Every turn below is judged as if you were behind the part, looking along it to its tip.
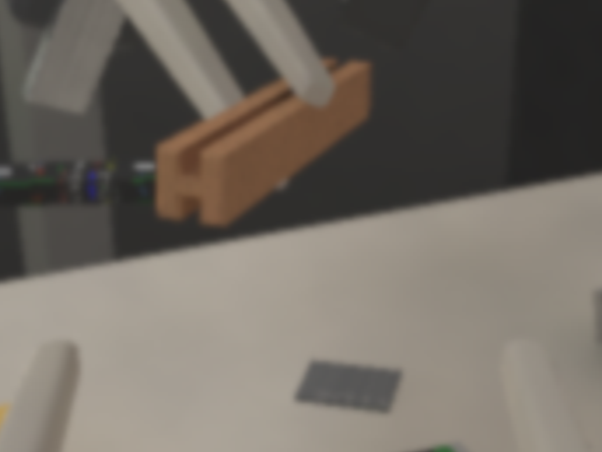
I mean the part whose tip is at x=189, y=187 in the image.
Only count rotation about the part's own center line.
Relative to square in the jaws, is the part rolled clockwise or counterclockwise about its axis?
clockwise

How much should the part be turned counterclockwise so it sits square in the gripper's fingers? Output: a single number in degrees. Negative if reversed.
25.8
